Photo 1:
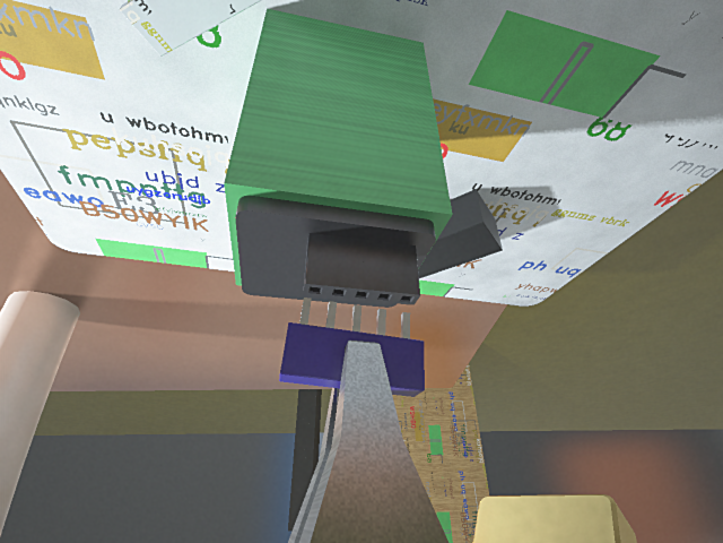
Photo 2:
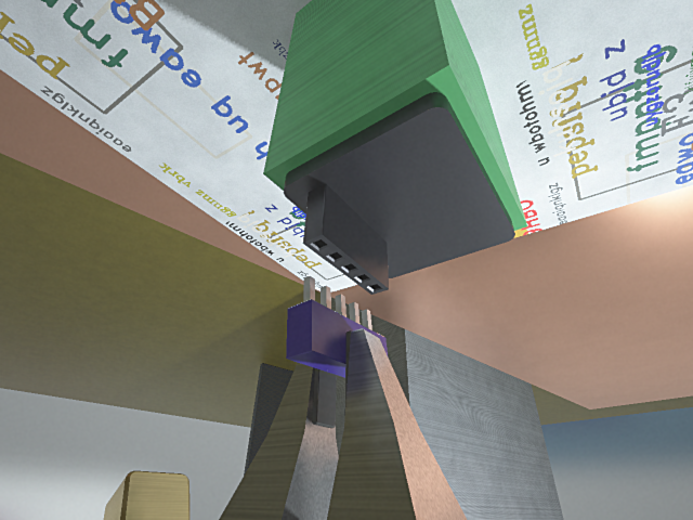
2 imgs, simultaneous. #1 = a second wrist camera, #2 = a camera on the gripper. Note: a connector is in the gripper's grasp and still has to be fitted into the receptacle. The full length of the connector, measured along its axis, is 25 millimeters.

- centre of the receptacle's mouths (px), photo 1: (362, 295)
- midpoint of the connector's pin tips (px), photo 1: (357, 306)
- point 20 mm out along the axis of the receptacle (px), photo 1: (362, 350)
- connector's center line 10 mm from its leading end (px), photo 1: (355, 336)
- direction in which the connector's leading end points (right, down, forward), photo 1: [0.06, -0.87, 0.50]
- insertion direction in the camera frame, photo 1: [-0.01, -0.85, 0.53]
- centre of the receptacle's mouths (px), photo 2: (349, 268)
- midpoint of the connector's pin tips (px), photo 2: (340, 296)
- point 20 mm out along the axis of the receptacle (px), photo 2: (348, 323)
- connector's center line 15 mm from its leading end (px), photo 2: (342, 338)
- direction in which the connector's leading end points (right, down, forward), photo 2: [-0.06, -0.84, 0.53]
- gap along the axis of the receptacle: 7.7 mm
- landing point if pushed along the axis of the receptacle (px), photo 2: (340, 276)
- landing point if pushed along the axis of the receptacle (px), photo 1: (357, 286)

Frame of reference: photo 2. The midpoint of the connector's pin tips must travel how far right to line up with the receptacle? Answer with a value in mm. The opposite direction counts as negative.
+3.0

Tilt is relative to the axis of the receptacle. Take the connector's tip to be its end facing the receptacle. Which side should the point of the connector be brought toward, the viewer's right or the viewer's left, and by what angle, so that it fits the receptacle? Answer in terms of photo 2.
The viewer's right, 5°

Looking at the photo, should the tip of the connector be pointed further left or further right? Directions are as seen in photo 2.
It should be pointed further right.

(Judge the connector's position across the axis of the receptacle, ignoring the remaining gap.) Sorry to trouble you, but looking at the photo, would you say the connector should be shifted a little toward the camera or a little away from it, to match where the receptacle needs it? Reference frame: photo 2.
toward
